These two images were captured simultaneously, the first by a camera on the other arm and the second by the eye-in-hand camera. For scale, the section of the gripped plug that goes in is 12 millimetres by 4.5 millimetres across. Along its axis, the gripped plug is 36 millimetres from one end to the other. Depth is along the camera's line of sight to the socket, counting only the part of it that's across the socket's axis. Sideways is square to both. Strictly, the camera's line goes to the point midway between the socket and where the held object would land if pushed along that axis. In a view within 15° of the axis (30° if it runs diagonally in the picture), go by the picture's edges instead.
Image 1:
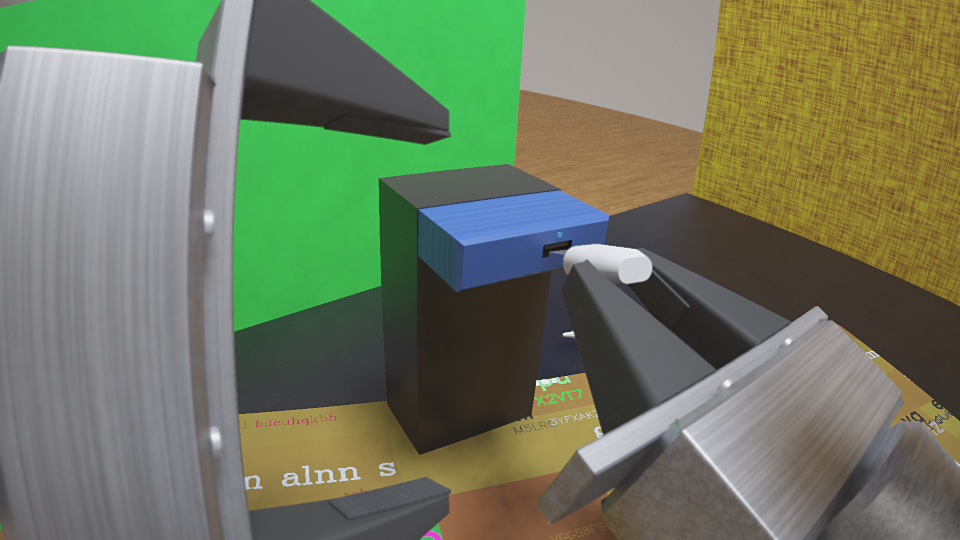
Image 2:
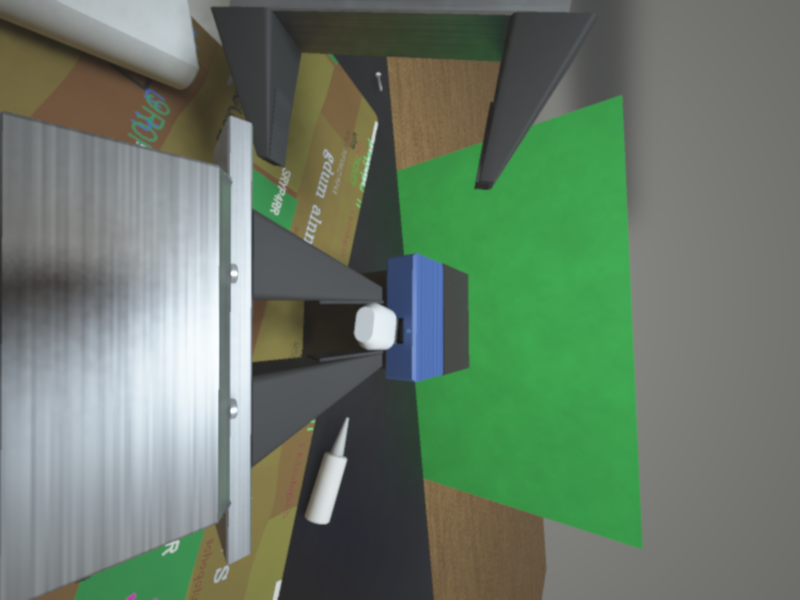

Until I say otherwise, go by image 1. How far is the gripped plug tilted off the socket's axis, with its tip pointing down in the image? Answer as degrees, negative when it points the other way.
+13
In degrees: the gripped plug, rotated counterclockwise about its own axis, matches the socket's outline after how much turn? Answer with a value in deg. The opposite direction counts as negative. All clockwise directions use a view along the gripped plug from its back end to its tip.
+3
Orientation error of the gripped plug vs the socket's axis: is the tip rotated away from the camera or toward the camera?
Away
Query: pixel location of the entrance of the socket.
(557, 248)
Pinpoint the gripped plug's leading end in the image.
(563, 256)
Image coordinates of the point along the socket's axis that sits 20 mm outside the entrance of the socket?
(596, 273)
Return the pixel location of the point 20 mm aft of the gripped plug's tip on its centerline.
(601, 263)
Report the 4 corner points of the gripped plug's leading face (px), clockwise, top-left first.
(548, 251), (578, 248), (578, 261), (548, 265)
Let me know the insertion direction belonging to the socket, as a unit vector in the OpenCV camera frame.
[-0.50, -0.41, 0.77]
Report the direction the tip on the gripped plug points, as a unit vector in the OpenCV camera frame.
[-0.42, -0.12, 0.90]
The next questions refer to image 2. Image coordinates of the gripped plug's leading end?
(392, 331)
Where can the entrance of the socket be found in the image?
(399, 330)
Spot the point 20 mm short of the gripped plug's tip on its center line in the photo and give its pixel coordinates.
(378, 327)
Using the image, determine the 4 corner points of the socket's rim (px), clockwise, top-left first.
(395, 318), (403, 317), (403, 343), (395, 343)
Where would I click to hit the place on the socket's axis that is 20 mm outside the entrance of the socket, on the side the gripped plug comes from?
(373, 330)
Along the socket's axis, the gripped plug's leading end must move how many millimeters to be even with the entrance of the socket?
3.7 mm
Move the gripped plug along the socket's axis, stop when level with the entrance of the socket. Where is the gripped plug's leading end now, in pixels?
(396, 331)
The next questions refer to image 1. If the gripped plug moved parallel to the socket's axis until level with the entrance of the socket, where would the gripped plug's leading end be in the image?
(557, 252)
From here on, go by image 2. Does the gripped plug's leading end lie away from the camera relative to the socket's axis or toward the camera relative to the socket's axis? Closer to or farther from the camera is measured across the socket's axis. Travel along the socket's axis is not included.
Away
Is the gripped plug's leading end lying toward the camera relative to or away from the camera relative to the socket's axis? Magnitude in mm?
1.4 mm away
